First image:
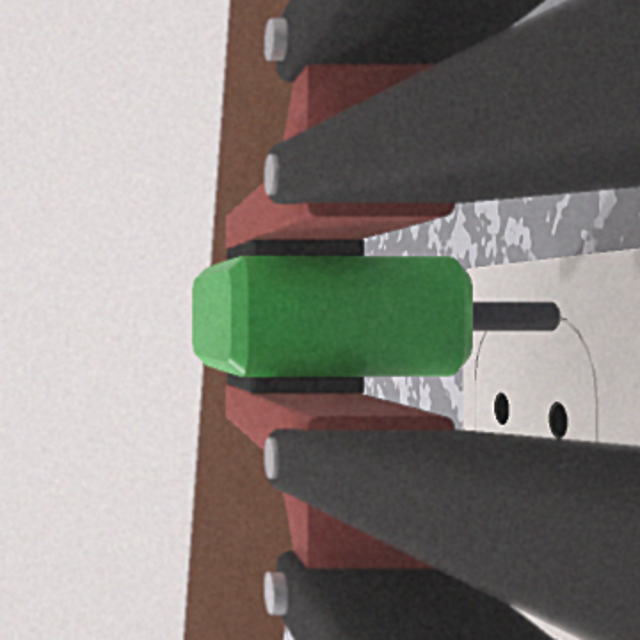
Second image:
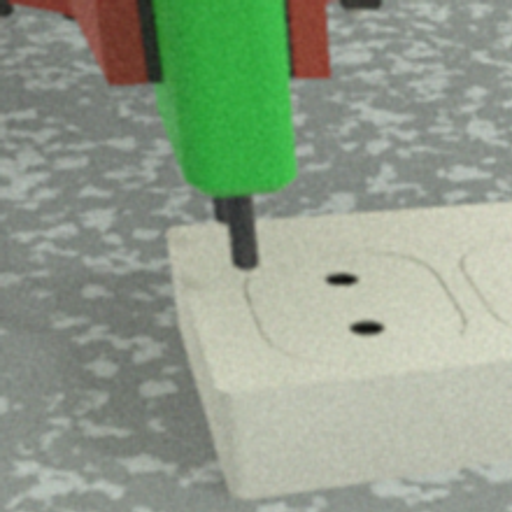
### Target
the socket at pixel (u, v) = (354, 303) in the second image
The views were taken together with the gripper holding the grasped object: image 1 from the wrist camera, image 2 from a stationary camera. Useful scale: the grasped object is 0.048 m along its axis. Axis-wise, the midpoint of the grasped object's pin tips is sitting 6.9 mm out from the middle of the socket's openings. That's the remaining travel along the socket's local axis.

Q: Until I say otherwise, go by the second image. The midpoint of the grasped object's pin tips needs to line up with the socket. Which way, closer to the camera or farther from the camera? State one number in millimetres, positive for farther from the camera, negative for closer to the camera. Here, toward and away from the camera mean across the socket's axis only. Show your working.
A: The second image: tip at (236, 243), socket at (354, 303)
The first image: tip at (522, 316), socket at (528, 414)
Let g be the gap along the axis, d the offset away from the second image's camera, and s the offset to the right in the second image
s ≈ -18.0 mm
In the second image it looks 10.1 mm out along the axis: 0.9 g + 0.43 d + 0.02 s = 10.1
In the first image it looks 0.1 mm out along the axis: 0.9 g - 0.43 d + 0.11 s = 0.1
Solving: g = 7.0 mm, d = 9.7 mm
Answer: -9.7

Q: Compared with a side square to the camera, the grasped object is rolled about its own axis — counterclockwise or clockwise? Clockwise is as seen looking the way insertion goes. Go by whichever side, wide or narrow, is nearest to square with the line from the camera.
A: Counterclockwise
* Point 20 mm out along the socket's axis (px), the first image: (408, 414)
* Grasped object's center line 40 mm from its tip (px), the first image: (263, 316)
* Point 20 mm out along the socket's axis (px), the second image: (346, 189)
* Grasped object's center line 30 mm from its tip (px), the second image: (216, 62)
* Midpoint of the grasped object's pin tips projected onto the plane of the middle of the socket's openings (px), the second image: (241, 281)
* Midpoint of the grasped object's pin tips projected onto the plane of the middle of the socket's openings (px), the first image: (567, 316)
